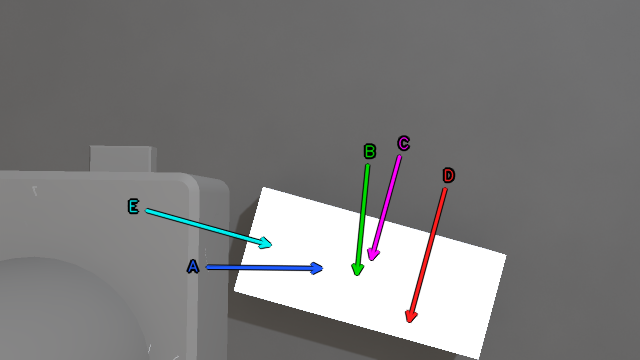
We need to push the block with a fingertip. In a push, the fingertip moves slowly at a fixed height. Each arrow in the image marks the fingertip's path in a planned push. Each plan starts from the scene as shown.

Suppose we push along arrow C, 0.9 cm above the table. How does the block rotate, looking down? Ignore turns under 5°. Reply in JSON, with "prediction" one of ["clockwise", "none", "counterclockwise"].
{"prediction": "none"}

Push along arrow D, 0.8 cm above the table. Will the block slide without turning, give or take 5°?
No.
